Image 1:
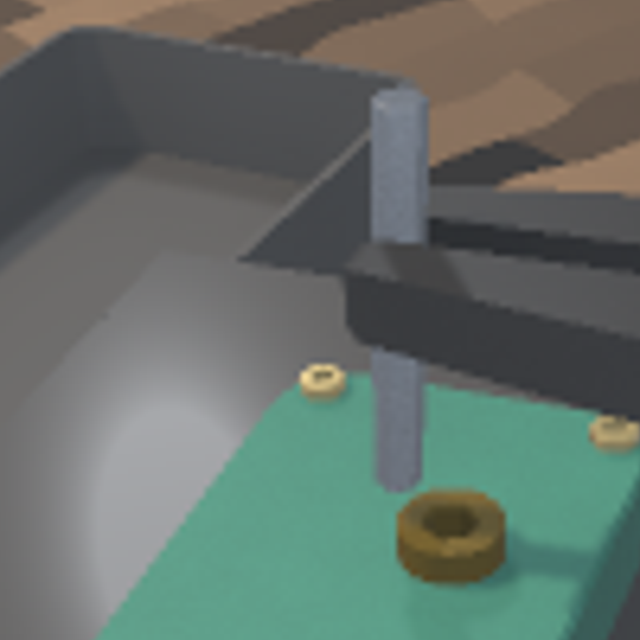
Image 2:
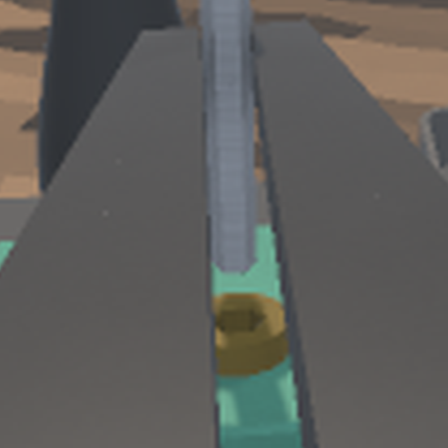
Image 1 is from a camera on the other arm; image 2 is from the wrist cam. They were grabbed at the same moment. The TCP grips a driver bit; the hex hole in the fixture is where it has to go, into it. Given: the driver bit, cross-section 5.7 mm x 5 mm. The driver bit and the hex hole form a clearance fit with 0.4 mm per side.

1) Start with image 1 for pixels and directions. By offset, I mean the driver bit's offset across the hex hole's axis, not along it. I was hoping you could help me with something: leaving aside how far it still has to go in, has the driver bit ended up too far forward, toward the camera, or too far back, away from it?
back
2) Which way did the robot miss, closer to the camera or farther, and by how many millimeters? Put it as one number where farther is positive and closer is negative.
+2.7 mm
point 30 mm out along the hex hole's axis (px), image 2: (221, 90)
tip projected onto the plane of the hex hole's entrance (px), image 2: (236, 292)
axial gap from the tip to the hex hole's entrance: 4.1 mm
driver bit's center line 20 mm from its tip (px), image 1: (398, 327)
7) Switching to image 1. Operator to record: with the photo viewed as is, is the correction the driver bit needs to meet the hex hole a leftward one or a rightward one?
Rightward
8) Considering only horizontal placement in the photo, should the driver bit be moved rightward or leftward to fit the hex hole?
It should be moved rightward.
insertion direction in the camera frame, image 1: [0.05, 0.73, 0.68]
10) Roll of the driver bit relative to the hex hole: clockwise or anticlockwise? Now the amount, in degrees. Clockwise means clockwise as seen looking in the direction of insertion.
Can't tell exactly from this view: somewhere between 12° clockwise and 18° anticlockwise. A closer look or another angle would help.
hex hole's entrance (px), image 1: (450, 521)
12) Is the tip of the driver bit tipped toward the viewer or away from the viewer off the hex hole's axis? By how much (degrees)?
0°
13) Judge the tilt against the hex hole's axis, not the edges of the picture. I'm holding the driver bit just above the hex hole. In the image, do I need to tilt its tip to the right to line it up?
Yes
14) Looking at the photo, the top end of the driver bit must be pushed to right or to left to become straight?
left
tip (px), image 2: (234, 264)
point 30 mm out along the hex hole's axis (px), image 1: (443, 288)
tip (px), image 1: (398, 480)
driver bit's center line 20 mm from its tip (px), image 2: (229, 120)
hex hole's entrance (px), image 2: (236, 318)
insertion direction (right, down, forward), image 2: [0.05, 0.96, 0.28]
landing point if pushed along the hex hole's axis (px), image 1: (400, 509)
